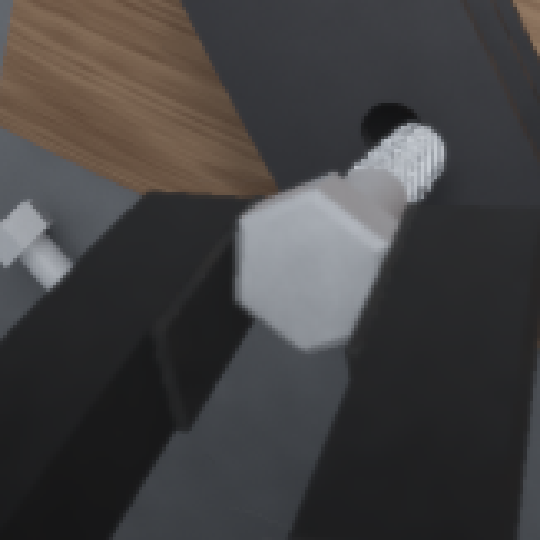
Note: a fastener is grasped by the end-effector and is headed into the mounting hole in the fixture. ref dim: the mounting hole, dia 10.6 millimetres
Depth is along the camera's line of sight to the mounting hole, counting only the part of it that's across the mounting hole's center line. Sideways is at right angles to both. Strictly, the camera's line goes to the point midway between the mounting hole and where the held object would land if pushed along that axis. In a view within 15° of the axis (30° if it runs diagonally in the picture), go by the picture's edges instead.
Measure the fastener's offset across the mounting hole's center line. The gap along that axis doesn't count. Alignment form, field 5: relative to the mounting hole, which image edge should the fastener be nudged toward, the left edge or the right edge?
Left edge

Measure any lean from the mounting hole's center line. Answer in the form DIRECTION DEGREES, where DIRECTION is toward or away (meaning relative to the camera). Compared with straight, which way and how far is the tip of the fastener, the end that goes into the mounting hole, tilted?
away 11

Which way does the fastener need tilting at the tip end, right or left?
Left

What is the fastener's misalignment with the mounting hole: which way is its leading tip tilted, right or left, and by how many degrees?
Right, 5 degrees
